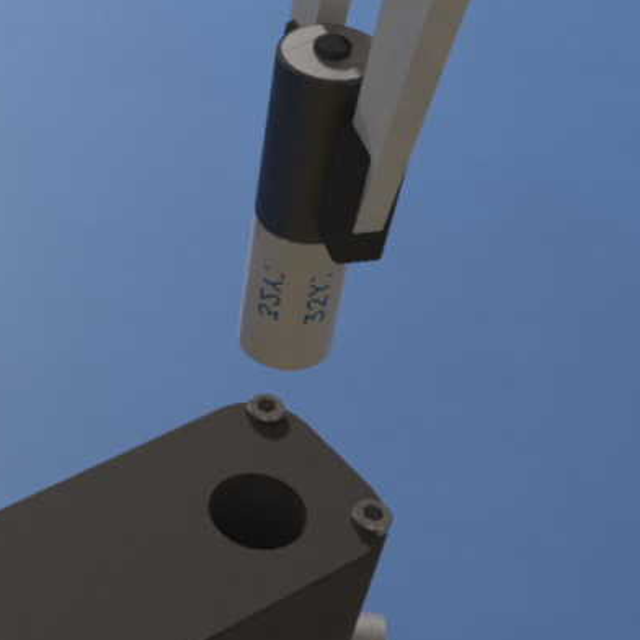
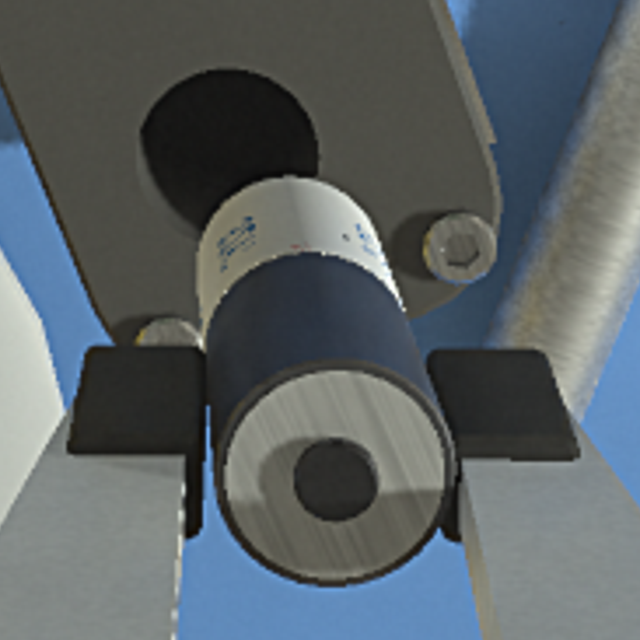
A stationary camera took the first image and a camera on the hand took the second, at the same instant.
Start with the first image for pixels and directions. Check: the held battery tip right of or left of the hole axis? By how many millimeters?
left, 2.3 mm

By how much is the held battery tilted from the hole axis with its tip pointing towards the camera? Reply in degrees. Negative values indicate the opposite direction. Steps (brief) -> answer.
If it were straight, the held battery would be seen about 47° from end-on
It's seen about 48° from end-on
Its rear end leans 48 - 47 = 1° farther from the camera, so its tip points closer to the camera
So: 1

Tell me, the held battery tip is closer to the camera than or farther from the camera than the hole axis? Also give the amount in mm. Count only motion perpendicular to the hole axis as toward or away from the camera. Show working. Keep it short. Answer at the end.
The first image: tip at [284, 340], hole at [258, 510]
The second image: tip at [288, 266], hole at [227, 158]
Let g be the gap along the axis, d the offset away from the first image's camera, and s the offset to the right in the first image
s ≈ -2.3 mm
In the first image it looks 25.9 mm out along the axis: 0.66 g + 0.75 d = 25.9
In the second image it looks 5.0 mm across the axis (right is positive): 0.9 d - 0.44 s = 5.0
Solving: g = 34.2 mm, d = 4.4 mm
So: farther, 4.4 mm

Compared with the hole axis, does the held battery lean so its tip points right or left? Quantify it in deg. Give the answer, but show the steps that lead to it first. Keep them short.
Tip at [284, 340]
50 mm back along its center line: [331, 51]
If it were straight, that would be at [350, 58]
The difference has a component of 20.3 px left
At about 7.84 px/mm, that's 20.3 / 7.84 = 2.6 mm
Its rear end leans asin(2.6 / 50) = 3° that way, so its tip points right
So: right, 3 degrees

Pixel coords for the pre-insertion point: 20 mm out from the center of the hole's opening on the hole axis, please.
[278, 428]

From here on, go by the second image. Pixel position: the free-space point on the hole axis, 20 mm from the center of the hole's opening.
[225, 217]

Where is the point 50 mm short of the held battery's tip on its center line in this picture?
[335, 476]

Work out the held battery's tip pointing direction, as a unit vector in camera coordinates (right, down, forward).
[-0.02, -0.28, 0.96]

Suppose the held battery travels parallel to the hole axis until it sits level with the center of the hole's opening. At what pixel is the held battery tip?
[283, 159]

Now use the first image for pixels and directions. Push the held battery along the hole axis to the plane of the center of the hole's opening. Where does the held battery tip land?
[249, 488]
